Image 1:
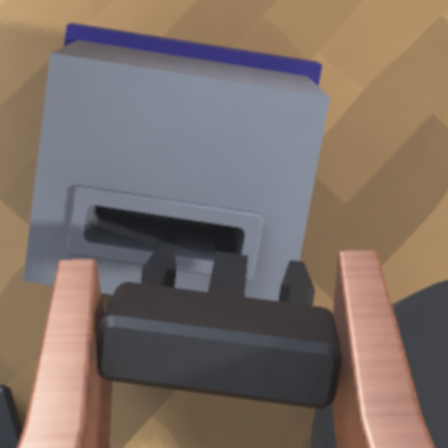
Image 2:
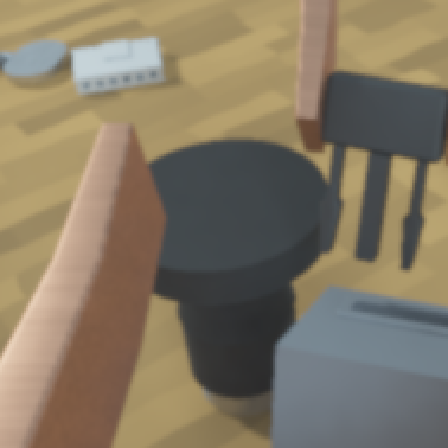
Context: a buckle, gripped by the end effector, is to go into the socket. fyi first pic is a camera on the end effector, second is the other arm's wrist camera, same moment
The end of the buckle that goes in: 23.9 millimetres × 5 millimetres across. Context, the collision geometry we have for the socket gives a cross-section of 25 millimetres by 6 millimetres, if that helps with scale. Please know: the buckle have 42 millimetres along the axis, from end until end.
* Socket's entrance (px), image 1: (164, 234)
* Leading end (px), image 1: (230, 268)
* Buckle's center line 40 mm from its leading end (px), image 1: (216, 360)
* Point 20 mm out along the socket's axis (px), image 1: (159, 264)
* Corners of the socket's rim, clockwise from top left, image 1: (87, 203), (246, 228), (239, 265), (82, 241)
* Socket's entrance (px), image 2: (404, 314)
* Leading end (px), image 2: (366, 258)
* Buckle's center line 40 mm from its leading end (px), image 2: (390, 87)
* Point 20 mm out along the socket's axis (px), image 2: (411, 231)
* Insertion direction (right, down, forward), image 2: [-0.07, 0.96, 0.26]
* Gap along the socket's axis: 11.4 mm
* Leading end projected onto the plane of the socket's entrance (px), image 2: (362, 304)
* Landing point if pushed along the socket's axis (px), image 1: (228, 251)
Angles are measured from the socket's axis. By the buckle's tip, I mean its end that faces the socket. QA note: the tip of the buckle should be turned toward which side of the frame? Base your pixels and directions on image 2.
Right
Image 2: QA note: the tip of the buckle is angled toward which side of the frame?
Left
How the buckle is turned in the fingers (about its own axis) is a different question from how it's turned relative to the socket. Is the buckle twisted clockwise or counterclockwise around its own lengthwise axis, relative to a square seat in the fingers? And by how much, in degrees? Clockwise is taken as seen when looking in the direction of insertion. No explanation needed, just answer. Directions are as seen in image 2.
Clockwise, 8.6 degrees
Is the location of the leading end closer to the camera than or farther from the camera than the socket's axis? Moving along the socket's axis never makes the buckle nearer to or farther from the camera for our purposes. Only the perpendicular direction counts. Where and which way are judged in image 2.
Farther
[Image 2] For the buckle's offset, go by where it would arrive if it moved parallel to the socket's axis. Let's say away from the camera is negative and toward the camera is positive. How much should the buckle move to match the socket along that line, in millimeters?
+3.4 mm
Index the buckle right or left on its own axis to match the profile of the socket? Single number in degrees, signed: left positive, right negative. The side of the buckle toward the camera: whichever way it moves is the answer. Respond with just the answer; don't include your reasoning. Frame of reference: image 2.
2.3
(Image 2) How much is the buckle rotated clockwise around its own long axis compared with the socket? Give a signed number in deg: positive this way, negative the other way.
-2.3
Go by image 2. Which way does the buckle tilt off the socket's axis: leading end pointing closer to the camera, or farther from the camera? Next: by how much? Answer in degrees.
Closer, 1.3 degrees
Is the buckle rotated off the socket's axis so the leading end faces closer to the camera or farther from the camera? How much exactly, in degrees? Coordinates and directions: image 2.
Closer, 1.3 degrees
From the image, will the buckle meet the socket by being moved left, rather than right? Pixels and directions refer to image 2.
No
